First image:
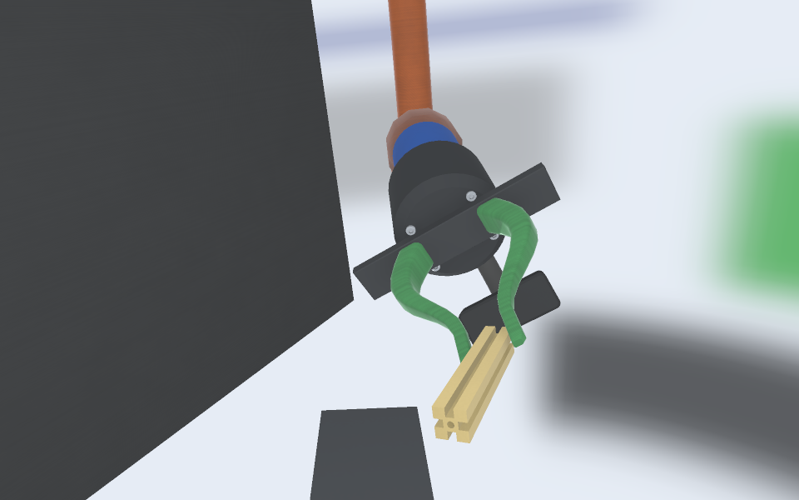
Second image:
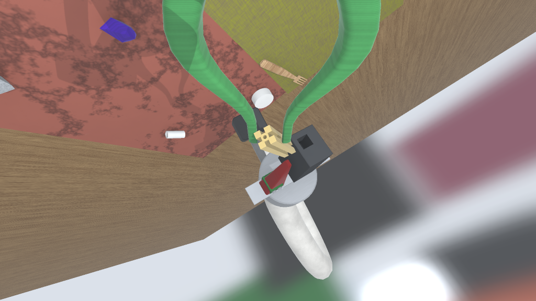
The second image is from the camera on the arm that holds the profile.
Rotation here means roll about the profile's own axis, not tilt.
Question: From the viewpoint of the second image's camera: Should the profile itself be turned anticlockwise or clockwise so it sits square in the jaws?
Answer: clockwise

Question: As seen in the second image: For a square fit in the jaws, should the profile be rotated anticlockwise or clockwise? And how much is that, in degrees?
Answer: clockwise, 24 degrees

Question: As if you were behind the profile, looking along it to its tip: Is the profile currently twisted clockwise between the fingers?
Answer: no

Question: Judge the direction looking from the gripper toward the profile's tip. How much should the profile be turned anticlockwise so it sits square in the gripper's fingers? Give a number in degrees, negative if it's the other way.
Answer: -24
